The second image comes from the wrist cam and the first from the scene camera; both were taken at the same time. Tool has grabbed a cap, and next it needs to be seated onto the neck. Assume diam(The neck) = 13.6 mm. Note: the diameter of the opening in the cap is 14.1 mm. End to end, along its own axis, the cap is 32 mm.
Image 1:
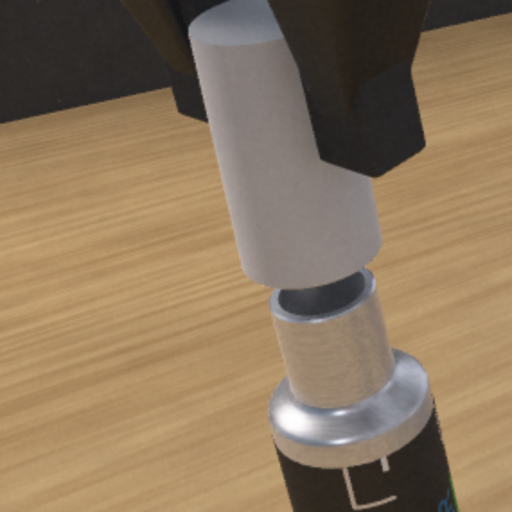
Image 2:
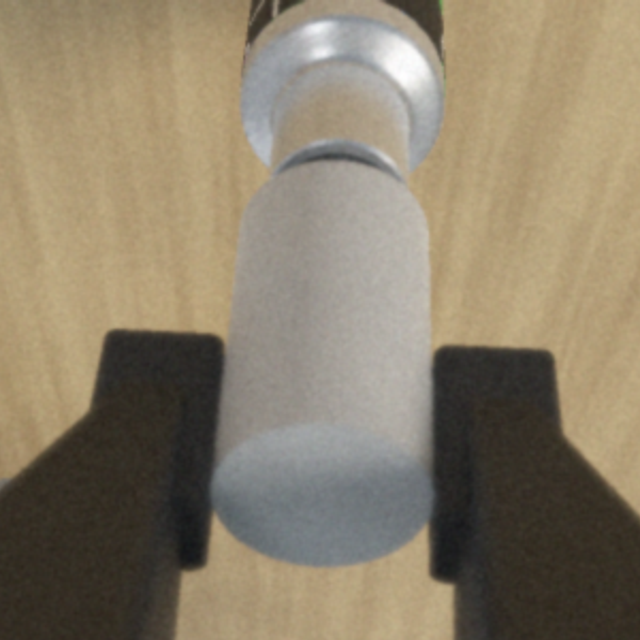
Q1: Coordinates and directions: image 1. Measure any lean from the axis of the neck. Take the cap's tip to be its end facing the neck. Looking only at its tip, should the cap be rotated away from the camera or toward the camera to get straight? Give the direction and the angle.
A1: Away from the camera, 1.6°

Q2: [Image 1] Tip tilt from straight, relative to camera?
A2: 1.6° toward the camera.

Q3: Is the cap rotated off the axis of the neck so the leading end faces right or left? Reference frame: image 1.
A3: left

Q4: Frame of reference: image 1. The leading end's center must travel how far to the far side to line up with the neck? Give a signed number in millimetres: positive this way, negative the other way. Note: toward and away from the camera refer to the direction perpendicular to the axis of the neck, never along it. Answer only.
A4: 0.2
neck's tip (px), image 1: [321, 290]
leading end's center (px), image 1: [312, 253]
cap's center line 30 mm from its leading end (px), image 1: [265, 28]
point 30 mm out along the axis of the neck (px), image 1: [268, 75]
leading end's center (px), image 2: [333, 238]
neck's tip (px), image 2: [337, 203]
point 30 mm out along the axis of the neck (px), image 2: [326, 425]
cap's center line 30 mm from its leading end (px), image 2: [322, 485]
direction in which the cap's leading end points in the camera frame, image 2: [0.04, -0.80, 0.60]
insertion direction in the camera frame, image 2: [0.05, -0.77, 0.63]
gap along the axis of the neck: 5.5 mm
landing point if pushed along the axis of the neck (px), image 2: [335, 202]
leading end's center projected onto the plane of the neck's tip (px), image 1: [321, 291]

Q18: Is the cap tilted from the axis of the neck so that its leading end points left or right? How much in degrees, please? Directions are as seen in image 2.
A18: left, 0.2°

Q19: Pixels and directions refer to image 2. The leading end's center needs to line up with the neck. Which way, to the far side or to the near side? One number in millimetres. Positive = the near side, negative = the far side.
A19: -0.1
